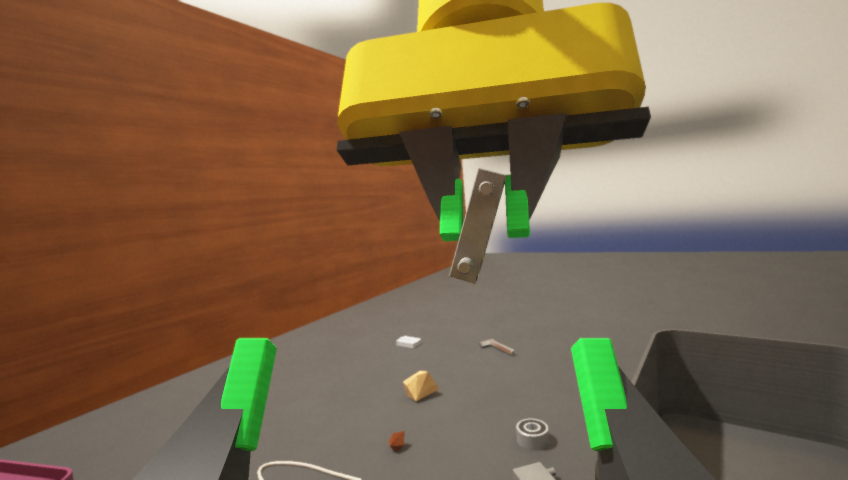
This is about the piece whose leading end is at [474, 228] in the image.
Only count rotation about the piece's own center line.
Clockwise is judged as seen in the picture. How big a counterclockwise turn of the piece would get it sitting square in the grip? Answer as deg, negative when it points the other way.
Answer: 19
